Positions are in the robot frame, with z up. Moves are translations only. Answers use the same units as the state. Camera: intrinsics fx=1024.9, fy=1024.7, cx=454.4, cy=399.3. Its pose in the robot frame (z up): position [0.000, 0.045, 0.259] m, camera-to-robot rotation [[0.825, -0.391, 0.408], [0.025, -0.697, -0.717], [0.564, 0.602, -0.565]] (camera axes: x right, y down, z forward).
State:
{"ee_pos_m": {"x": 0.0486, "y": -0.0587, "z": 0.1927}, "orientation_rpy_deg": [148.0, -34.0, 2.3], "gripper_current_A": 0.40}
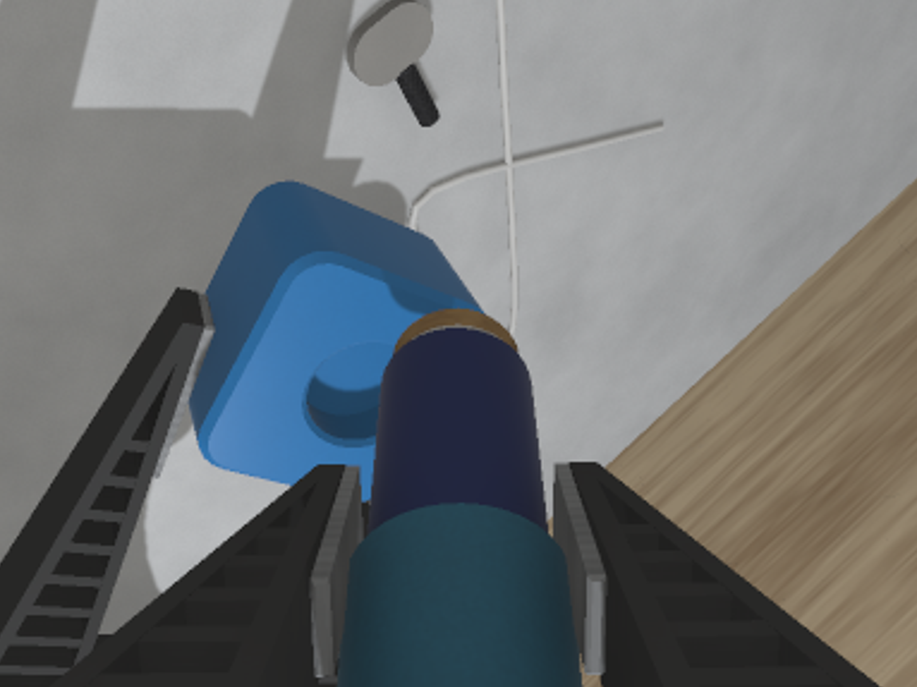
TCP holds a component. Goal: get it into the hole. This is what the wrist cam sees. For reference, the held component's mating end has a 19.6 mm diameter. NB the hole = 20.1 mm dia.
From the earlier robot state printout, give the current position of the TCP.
{"x": 0.0486, "y": -0.0587, "z": 0.1927}
